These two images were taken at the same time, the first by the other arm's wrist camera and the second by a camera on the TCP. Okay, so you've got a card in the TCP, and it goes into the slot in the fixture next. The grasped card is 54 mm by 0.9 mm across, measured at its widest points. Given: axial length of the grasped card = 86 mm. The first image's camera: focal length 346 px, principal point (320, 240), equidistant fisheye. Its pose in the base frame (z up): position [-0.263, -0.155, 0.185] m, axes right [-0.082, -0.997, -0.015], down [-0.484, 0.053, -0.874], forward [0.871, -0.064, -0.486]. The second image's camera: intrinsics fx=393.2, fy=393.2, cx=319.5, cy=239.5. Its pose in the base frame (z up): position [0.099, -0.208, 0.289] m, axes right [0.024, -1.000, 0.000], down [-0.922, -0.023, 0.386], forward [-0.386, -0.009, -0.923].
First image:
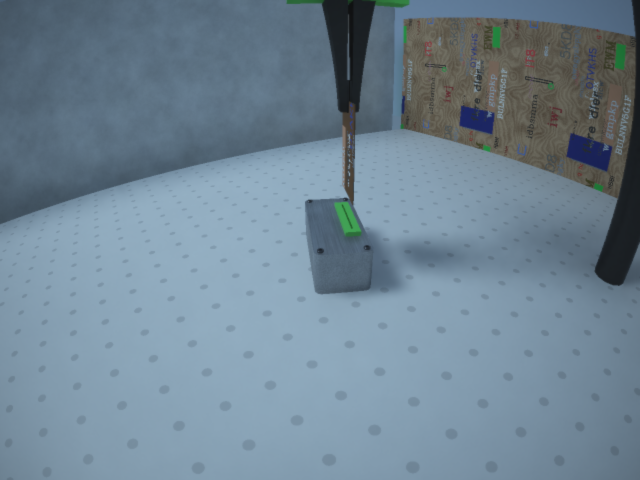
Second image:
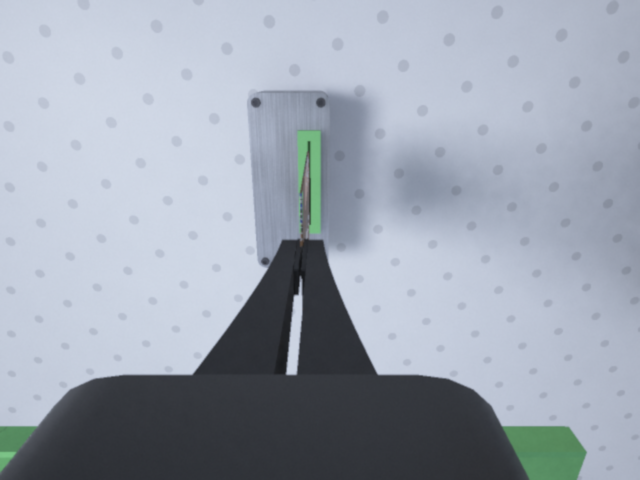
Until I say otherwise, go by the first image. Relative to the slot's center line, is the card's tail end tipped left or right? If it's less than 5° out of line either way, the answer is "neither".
neither
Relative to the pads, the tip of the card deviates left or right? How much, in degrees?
0°
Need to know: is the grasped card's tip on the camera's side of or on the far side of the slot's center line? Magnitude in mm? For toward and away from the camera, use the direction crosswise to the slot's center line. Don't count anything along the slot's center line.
camera's side, 1.6 mm
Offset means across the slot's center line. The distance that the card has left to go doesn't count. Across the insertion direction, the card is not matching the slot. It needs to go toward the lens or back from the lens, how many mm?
Back from the lens, 1.6 mm.
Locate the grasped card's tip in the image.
(347, 194)
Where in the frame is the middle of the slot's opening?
(346, 215)
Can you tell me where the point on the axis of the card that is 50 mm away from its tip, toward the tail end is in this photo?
(348, 141)
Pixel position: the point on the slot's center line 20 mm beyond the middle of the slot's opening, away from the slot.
(347, 196)
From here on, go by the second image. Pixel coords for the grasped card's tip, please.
(308, 197)
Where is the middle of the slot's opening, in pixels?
(309, 184)
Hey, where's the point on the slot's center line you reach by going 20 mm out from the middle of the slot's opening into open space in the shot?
(308, 193)
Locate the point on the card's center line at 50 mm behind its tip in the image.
(305, 227)
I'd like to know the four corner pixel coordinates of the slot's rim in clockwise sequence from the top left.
(307, 142), (310, 142), (311, 224), (308, 224)
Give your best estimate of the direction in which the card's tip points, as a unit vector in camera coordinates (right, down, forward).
[0.00, -0.39, 0.92]
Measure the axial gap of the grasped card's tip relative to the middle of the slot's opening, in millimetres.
22.7 mm
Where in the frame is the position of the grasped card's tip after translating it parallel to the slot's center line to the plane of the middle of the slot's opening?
(309, 187)
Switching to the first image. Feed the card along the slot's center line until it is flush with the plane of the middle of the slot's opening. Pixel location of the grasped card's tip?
(347, 216)
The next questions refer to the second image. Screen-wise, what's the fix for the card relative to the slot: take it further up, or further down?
Take it further up on the screen.
